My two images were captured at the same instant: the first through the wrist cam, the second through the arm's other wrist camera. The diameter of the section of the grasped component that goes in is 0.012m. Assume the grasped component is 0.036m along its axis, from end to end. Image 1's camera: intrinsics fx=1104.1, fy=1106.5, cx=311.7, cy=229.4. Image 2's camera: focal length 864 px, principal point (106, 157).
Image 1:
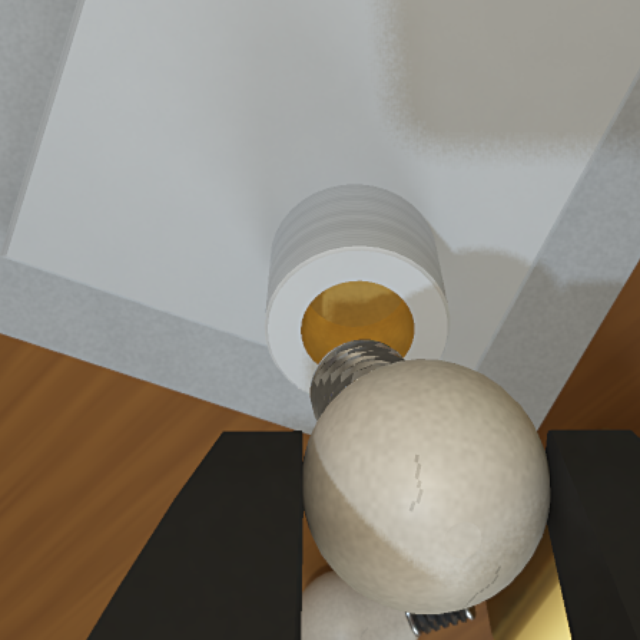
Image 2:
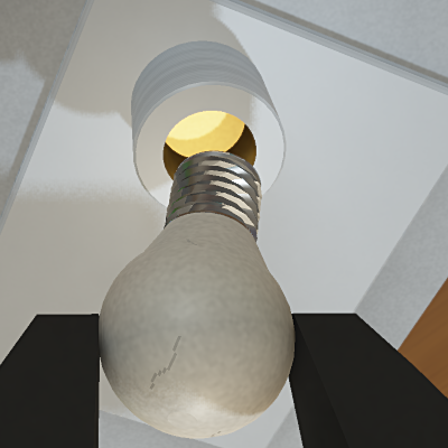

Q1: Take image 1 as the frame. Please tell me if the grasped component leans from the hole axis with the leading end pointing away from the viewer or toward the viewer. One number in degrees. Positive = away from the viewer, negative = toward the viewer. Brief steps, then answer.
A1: Leading end at (360, 388)
30 mm back along its center line: (439, 504)
If it were straight, that would be at (371, 587)
The difference has a component of 66.0 px toward the viewer
At about 8.97 px/mm, that's 66.0 / 8.97 = 7.4 mm
Its rear end leans asin(7.4 / 30) = 14° that way, so its leading end points away from the viewer
Final answer: 14

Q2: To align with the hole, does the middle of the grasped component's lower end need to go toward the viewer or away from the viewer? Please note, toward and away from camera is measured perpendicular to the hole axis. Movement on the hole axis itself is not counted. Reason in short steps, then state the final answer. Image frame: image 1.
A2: Image 1: leading end at (360, 388), hole at (357, 330)
Image 2: leading end at (217, 181), hole at (209, 153)
Let g be the gap along the axis, d the offset away from image 1's camera, and s the offset to the right in image 1
s ≈ -0.1 mm
In image 1 it looks 6.4 mm out along the axis: 0.52 g + 0.85 d = 6.4
In image 2 it looks 3.9 mm out along the axis: 0.45 g - 0.88 d - 0.16 s = 3.9
Solving: g = 10.6 mm, d = 1.0 mm
Final answer: Toward

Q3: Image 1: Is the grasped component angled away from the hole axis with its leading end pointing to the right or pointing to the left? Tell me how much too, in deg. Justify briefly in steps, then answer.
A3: Leading end at (360, 388)
30 mm back along its center line: (439, 504)
If it were straight, that would be at (371, 587)
The difference has a component of 71.5 px to the right
At about 11.68 px/mm, that's 71.5 / 11.68 = 6.1 mm
Its rear end leans asin(6.1 / 30) = 12° that way, so its leading end points to the left
Final answer: 12 deg left

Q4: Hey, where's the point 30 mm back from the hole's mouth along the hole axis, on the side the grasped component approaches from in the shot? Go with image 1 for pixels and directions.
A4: (367, 497)

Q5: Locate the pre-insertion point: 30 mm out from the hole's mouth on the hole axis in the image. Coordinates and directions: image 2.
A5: (235, 269)

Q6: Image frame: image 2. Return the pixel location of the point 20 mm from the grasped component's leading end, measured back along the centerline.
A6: (200, 297)

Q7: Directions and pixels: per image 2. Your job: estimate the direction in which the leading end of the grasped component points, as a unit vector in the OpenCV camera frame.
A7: [0.19, -0.65, 0.73]

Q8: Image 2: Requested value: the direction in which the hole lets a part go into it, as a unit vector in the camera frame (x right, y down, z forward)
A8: [0.01, -0.44, 0.90]

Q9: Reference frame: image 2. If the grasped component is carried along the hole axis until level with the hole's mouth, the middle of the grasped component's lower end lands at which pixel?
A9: (209, 147)

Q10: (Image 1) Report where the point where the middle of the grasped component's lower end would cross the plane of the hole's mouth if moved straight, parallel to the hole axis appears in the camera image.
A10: (357, 337)

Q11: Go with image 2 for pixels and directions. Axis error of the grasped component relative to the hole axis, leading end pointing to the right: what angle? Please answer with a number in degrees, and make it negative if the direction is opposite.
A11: 14

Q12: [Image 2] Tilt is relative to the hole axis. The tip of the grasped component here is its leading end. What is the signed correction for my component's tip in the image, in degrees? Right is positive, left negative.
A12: -14°
